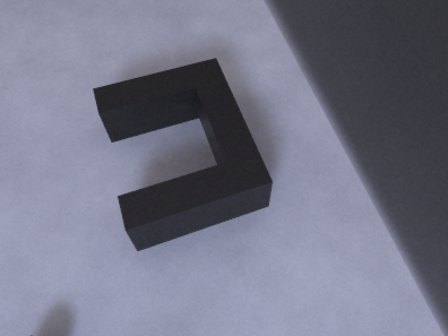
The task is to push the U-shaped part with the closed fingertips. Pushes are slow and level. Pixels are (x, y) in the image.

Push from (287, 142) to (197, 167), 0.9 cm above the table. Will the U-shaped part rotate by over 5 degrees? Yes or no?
Yes
